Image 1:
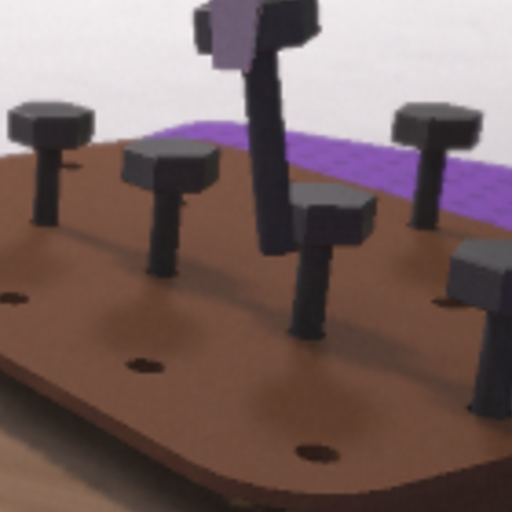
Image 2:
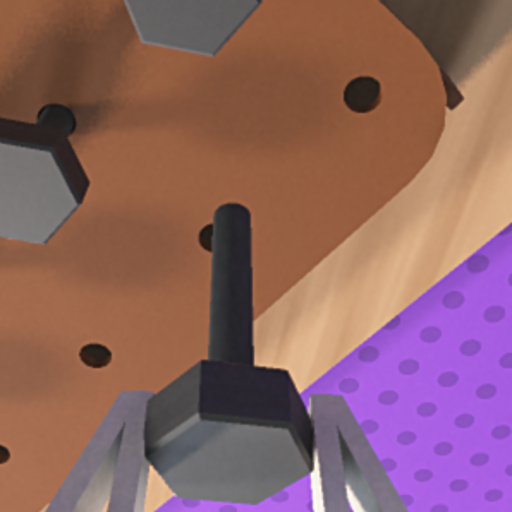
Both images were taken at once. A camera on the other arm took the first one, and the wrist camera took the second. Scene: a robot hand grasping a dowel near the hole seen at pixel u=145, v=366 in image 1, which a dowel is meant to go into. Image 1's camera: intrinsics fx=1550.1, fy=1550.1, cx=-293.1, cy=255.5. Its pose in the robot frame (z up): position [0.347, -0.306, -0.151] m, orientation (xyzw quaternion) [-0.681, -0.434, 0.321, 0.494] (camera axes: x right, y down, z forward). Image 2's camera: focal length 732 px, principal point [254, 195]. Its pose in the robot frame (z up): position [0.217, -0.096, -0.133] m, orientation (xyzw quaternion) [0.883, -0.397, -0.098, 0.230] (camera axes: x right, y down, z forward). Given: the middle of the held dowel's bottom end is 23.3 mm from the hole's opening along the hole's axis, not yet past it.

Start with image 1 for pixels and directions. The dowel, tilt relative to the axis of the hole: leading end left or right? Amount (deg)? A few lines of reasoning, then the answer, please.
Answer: Leading end at [277, 252]
30 mm back along its center line: [260, 62]
If it were straight, that would be at [297, 61]
The difference has a component of 37.6 px left
At about 7.05 px/mm, that's 37.6 / 7.05 = 5.3 mm
Its tail end leans asin(5.3 / 30) = 10° that way, so its leading end points right
Answer: Right, 10°

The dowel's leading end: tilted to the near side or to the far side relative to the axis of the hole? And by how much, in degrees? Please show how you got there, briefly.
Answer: If it were straight, the dowel would be seen about 73° from end-on
It's seen about 74° from end-on
Its tail end leans 74 - 73 = 1° to the far side, so its leading end points to the near side
Answer: Near side, 1°

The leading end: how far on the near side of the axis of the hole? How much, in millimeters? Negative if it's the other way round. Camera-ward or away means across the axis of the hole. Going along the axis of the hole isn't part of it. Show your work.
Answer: Image 1: leading end at [277, 252], hole at [145, 366]
Image 2: leading end at [232, 214], hole at [216, 238]
Let g be the gap along the axis, d the offset away from image 1's camera, and s the offset to the right in image 1
s ≈ 18.5 mm
In image 1 it looks 19.6 mm out along the axis: 0.93 g + 0.36 d - 0.01 s = 19.6
In image 2 it looks 2.1 mm across the axis (right is positive): -0.99 d - 0.17 s = 2.1
Solving: g = 23.3 mm, d = -5.3 mm
Answer: 5.3
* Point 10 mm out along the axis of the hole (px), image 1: [150, 310]
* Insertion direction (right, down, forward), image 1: [0.01, 0.95, 0.31]
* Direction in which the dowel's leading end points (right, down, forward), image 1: [0.18, 0.95, 0.24]
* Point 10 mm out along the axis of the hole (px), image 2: [214, 269]
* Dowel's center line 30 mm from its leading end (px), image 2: [230, 386]
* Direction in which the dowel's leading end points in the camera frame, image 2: [-0.02, -0.63, 0.77]
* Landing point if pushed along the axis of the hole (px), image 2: [234, 146]
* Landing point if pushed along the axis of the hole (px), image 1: [262, 390]

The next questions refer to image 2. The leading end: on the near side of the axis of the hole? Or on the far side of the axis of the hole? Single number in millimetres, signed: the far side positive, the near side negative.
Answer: -19.0

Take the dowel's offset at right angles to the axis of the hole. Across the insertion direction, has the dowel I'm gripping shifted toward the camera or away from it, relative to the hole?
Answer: It has shifted toward the camera.
